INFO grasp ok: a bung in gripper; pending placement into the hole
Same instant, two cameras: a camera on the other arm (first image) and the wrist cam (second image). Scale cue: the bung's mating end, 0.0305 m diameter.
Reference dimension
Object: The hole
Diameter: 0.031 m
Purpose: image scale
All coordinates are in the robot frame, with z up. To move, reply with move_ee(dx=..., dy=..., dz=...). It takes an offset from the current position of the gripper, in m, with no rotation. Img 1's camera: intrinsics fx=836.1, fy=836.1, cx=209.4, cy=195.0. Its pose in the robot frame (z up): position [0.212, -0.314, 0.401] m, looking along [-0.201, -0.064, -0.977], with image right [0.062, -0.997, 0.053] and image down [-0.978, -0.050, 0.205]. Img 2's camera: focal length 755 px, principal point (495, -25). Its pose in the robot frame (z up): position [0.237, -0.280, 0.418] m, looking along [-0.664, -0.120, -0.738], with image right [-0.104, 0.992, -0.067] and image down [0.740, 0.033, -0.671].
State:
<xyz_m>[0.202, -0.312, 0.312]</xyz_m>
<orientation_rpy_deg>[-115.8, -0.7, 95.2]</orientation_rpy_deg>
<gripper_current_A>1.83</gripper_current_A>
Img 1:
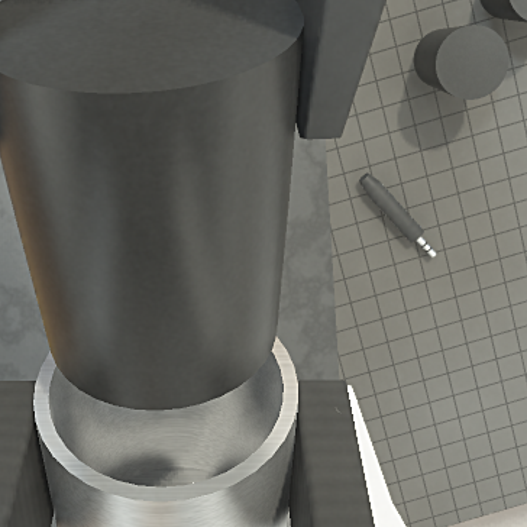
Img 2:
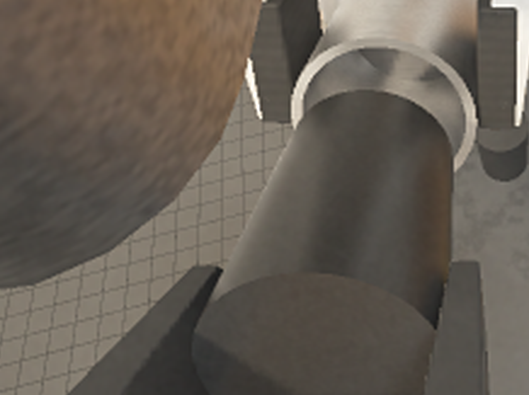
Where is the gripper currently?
[0.202, -0.312, 0.312]
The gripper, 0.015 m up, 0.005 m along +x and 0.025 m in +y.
move_ee(dx=0.005, dy=0.025, dz=0.015)
